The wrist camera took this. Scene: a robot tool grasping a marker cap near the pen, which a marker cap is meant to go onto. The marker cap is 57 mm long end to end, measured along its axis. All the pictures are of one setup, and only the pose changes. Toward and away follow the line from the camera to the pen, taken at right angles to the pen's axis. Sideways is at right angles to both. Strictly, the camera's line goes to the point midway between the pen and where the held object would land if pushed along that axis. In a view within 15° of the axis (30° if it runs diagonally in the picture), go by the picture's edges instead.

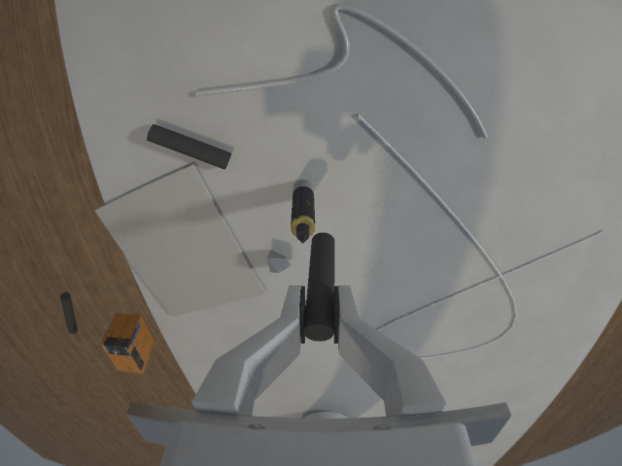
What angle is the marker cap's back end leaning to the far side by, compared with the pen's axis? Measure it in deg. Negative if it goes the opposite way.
5

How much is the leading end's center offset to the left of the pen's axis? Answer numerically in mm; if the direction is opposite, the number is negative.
-11

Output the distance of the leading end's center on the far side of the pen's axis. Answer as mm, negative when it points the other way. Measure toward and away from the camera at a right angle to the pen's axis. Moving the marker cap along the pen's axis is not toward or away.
-5

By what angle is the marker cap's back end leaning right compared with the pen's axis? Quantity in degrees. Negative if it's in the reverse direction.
-4

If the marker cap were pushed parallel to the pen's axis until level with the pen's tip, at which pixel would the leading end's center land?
(322, 233)

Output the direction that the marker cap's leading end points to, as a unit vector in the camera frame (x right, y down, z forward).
[0.06, -0.62, 0.78]

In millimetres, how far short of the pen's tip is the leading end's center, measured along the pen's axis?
7 mm

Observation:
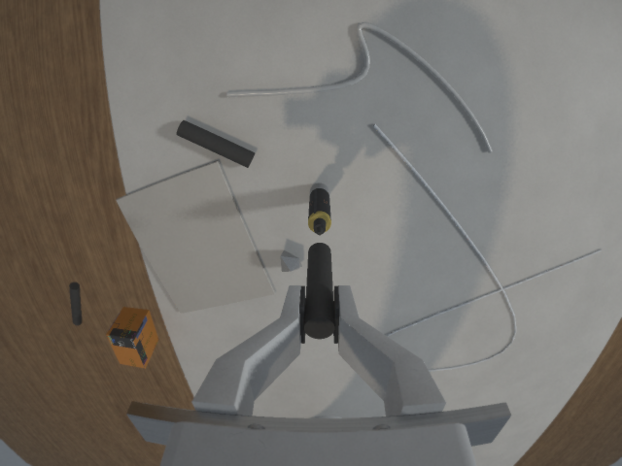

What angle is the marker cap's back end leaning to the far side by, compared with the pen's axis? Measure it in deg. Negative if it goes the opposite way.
0

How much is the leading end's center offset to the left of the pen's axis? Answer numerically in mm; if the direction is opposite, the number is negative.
0

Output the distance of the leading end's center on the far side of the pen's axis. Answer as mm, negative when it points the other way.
0

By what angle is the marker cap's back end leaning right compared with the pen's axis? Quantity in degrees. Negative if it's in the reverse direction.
0

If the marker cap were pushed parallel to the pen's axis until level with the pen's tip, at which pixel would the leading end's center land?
(319, 233)

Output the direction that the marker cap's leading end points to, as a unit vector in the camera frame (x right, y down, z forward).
[0.02, -0.48, 0.88]

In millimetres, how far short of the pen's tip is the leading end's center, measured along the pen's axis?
20 mm

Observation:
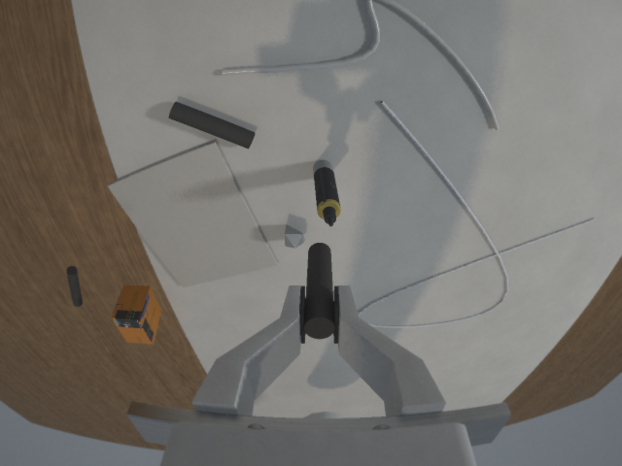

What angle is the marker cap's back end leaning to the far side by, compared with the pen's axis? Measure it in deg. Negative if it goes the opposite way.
-12

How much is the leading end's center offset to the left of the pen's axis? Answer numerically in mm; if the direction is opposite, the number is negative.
8

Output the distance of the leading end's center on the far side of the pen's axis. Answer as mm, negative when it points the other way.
1

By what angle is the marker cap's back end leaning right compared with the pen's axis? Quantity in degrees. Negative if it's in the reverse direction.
-2

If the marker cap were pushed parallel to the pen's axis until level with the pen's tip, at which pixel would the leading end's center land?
(317, 227)

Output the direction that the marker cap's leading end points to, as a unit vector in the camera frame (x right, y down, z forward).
[0.02, -0.48, 0.88]

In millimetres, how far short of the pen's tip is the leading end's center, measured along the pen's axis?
20 mm

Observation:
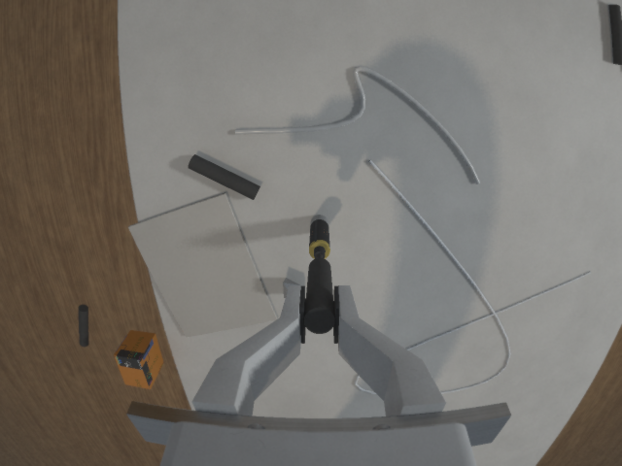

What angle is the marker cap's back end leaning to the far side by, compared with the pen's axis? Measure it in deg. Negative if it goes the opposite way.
-7

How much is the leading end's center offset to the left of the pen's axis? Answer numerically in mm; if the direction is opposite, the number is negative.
0

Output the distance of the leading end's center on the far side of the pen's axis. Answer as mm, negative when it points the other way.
-11

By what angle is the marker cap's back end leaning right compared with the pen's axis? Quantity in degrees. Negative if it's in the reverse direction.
0

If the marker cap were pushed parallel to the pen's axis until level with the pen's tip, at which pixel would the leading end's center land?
(319, 244)

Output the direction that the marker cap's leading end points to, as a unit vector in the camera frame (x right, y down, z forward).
[0.02, -0.26, 0.96]

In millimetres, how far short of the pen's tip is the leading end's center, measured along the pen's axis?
31 mm

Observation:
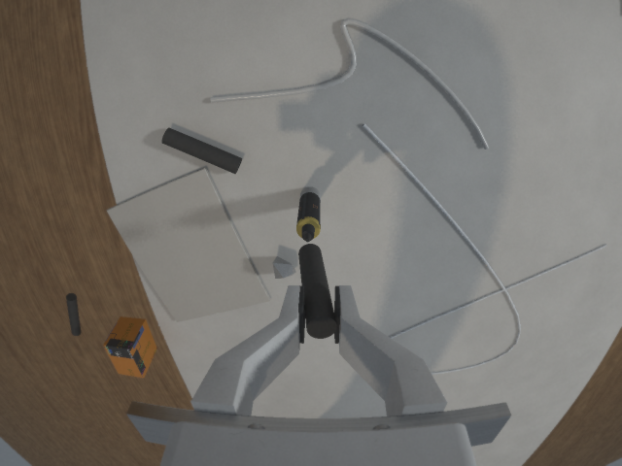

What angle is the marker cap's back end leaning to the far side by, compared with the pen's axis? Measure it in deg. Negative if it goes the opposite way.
-1

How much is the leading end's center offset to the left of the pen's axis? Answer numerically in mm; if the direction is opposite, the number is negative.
-2

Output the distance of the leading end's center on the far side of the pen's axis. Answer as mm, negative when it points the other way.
1

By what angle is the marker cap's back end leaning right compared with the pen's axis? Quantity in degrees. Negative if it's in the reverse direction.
6

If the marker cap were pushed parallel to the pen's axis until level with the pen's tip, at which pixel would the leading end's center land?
(310, 241)

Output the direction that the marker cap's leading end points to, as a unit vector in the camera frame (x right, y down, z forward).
[-0.08, -0.46, 0.88]

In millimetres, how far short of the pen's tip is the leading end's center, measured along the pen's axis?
12 mm

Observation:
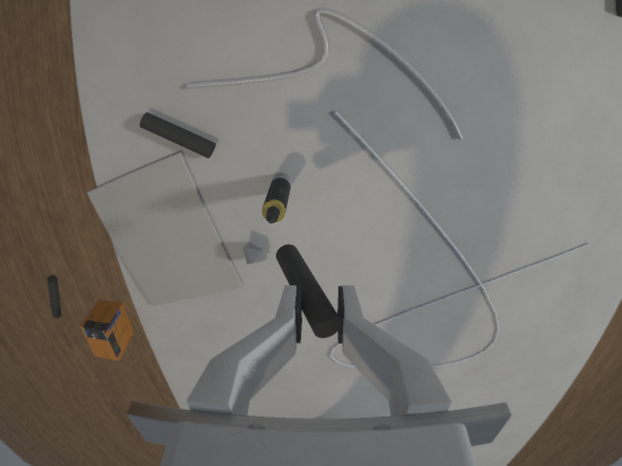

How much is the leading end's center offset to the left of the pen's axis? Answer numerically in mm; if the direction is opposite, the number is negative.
-12

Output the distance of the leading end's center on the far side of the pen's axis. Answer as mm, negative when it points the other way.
6

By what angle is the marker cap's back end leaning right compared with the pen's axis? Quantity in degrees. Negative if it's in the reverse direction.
20

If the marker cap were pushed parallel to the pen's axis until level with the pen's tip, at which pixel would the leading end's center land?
(289, 235)

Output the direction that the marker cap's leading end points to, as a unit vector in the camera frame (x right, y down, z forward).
[-0.33, -0.46, 0.82]

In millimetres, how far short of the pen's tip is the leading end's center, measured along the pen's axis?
20 mm

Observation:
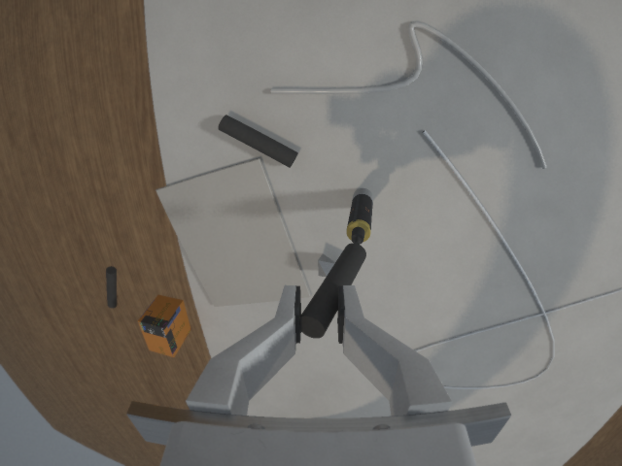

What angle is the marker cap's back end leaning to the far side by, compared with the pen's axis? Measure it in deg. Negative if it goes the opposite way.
2

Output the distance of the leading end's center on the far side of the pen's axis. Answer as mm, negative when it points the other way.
-2

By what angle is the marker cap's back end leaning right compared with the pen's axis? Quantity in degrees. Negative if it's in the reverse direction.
-13

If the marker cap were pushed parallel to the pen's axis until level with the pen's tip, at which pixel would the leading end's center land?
(357, 241)

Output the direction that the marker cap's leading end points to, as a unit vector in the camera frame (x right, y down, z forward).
[0.40, -0.47, 0.78]

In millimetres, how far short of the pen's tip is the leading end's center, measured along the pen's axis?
11 mm

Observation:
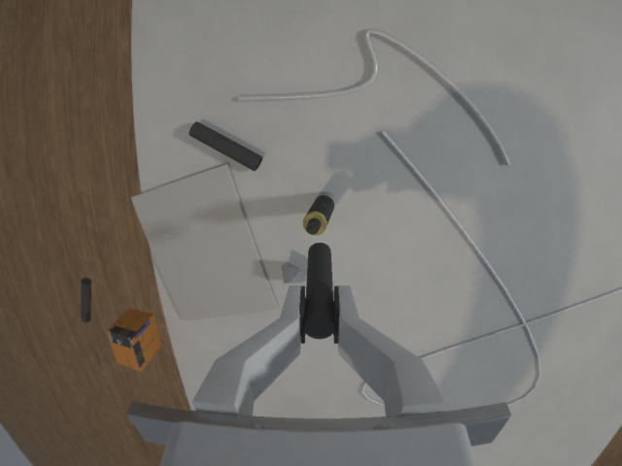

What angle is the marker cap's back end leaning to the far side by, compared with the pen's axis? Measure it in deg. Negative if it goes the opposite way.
5

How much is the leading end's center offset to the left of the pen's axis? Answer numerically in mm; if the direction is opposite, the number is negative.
-9

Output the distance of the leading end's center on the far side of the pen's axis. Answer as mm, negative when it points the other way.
4

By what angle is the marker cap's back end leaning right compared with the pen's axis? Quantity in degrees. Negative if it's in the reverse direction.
11

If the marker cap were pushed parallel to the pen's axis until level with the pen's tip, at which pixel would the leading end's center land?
(322, 245)

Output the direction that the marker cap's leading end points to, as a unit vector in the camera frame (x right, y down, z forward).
[0.02, -0.48, 0.88]

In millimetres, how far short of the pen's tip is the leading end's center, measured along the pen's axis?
10 mm
